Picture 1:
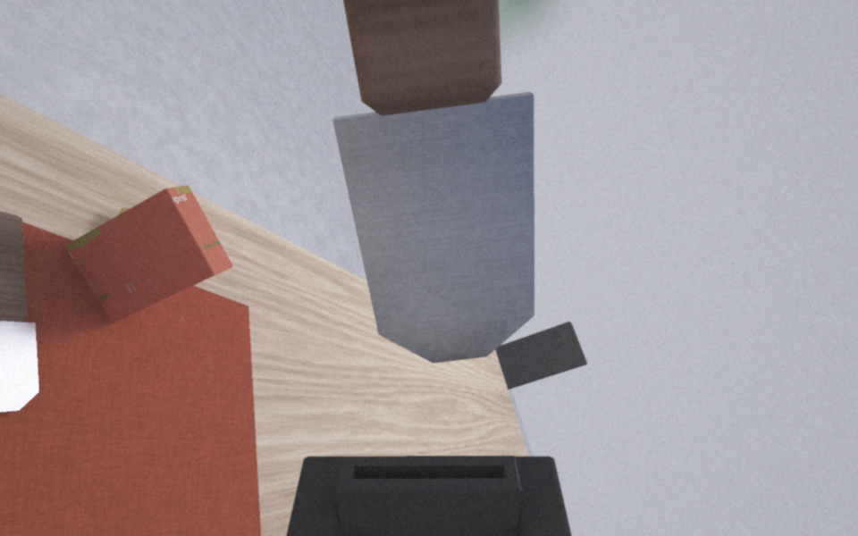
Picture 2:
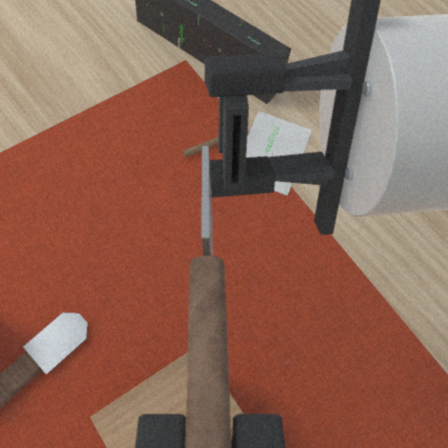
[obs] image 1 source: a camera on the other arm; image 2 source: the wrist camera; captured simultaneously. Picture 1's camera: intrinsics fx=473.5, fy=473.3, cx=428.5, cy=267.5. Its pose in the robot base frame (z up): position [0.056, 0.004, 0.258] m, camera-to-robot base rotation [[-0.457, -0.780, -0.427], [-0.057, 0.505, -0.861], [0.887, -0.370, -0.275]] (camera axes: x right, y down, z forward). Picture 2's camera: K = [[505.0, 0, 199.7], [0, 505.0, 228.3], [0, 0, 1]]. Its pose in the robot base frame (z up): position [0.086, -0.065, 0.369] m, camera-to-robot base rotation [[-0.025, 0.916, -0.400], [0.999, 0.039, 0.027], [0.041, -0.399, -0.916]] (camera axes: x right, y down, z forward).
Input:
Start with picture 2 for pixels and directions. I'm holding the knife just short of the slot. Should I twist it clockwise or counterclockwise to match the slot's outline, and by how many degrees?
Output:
Clockwise, 3 degrees.
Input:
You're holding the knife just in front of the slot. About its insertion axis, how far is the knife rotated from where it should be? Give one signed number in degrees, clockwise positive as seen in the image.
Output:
-3°
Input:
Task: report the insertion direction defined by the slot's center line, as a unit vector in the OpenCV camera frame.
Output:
[0.01, -0.63, 0.78]
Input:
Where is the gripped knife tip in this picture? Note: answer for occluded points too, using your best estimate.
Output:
(207, 164)
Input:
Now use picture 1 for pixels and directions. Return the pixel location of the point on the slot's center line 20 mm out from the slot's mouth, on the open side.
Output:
(428, 388)
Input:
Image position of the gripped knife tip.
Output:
(459, 358)
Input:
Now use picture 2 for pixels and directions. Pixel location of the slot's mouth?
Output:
(235, 150)
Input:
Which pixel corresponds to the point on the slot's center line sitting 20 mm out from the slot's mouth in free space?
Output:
(238, 183)
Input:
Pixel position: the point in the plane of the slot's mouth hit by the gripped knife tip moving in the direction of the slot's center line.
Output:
(207, 136)
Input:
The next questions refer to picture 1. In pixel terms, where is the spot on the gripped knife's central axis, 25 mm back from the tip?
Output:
(446, 230)
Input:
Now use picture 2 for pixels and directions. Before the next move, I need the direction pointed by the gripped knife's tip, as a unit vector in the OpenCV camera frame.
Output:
[0.00, -0.72, 0.70]
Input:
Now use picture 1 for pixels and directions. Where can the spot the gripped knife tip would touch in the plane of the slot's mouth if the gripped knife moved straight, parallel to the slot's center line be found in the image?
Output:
(456, 427)
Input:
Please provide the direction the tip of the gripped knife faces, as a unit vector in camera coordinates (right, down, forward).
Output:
[0.11, 0.86, 0.50]
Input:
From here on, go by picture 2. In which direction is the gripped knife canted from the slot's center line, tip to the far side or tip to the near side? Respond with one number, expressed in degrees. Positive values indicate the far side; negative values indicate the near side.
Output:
-7
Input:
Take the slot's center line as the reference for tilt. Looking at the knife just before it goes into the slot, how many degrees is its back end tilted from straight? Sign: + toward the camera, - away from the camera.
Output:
-7°
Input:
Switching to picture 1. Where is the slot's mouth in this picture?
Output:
(428, 472)
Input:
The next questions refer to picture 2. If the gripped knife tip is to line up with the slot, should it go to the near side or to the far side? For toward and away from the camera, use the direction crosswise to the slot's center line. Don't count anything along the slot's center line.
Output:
far side
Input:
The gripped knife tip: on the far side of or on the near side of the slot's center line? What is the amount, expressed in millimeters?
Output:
6 mm to the near side
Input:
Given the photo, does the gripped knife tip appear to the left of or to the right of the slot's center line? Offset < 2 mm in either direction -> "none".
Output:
left
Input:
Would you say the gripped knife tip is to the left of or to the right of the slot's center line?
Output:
left
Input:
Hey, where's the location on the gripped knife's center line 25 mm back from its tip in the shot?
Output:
(207, 222)
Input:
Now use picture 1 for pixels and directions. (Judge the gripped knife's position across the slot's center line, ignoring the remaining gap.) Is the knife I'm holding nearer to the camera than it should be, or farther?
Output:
It's farther than it should be.
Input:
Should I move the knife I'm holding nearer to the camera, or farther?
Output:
I should move it nearer.
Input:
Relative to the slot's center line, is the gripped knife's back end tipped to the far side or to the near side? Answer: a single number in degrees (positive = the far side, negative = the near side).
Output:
0
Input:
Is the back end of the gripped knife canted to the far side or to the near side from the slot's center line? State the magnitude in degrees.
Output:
0°
